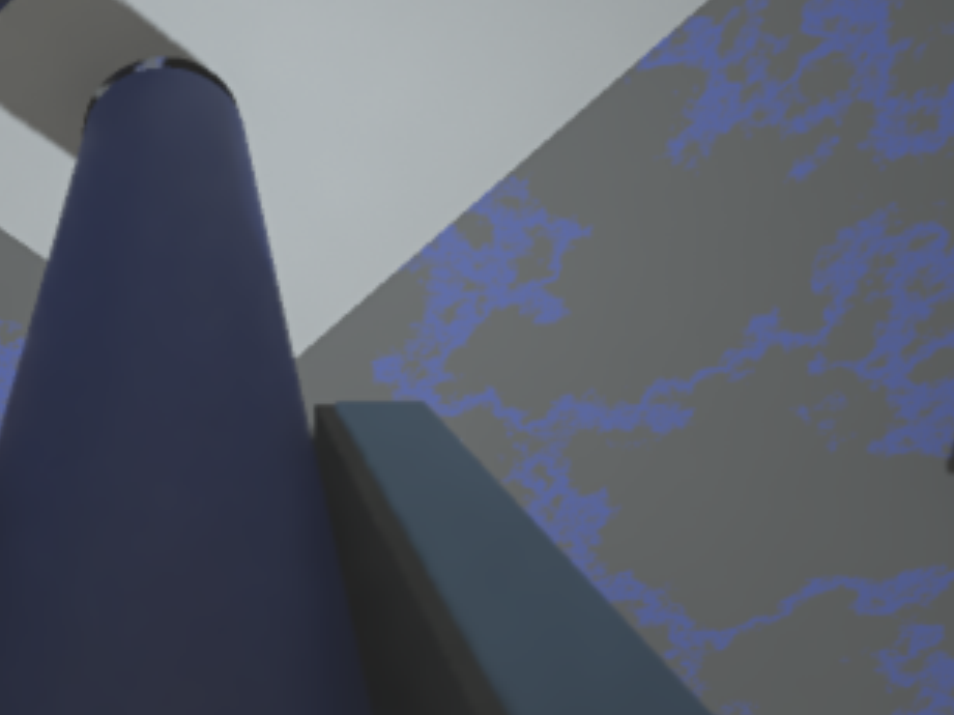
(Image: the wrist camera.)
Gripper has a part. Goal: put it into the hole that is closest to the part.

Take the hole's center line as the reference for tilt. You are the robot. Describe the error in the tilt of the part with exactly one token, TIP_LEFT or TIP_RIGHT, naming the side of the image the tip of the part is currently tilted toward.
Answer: TIP_RIGHT
